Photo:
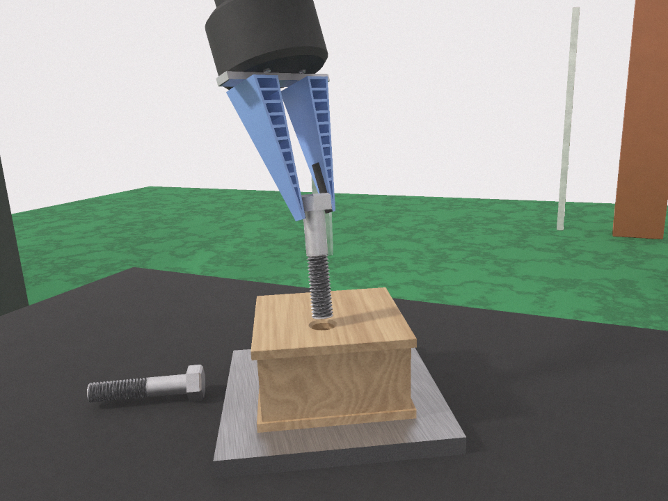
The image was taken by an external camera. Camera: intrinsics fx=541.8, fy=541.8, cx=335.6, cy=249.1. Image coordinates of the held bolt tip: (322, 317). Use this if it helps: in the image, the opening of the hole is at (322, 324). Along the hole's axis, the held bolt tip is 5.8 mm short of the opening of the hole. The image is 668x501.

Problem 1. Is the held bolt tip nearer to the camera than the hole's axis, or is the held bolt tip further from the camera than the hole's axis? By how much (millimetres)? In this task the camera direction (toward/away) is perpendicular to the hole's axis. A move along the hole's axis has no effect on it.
0.1 mm further

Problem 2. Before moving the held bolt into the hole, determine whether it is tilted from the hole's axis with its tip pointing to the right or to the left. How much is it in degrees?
2 deg right

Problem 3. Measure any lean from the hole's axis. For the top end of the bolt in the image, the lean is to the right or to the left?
left

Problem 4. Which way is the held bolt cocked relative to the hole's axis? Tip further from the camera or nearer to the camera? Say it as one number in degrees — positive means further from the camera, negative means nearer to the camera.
-10

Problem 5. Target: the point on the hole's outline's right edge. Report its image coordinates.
(334, 324)

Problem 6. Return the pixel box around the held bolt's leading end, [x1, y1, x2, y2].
[312, 314, 332, 319]

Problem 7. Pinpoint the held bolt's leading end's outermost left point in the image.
(312, 317)

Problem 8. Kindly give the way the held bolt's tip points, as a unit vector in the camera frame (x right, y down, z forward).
[0.08, 0.99, 0.08]

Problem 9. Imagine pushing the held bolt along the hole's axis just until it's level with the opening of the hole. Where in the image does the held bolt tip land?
(322, 324)

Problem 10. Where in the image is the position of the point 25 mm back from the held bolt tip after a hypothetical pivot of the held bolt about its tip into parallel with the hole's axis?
(321, 284)
